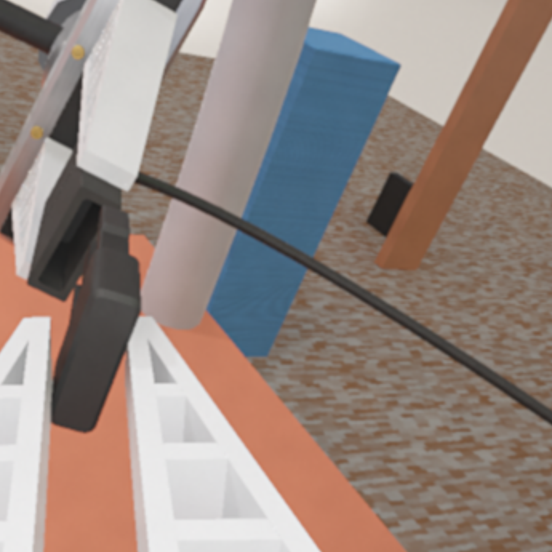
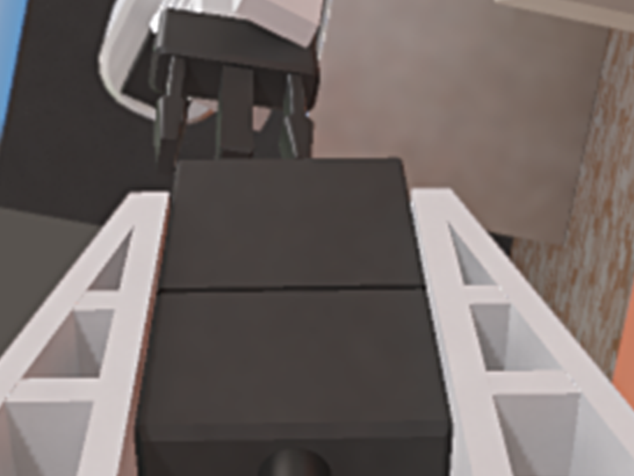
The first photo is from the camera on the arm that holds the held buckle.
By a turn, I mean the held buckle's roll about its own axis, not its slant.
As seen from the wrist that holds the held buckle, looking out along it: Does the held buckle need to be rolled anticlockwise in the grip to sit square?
Yes

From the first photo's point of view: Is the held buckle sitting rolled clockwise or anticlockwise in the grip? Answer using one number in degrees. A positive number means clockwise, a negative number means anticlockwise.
+18
